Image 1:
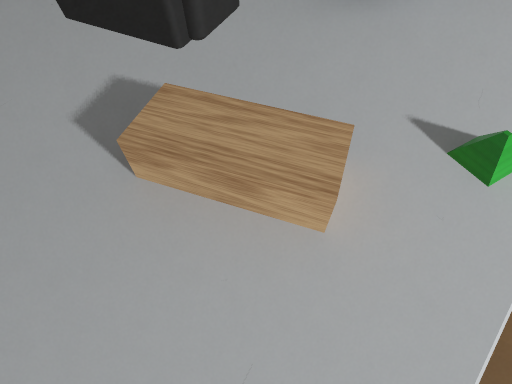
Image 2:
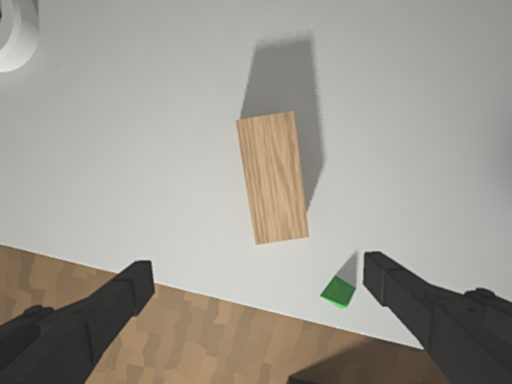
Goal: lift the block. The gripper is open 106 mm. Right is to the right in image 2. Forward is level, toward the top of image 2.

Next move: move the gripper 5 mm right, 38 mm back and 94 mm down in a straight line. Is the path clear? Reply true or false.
true
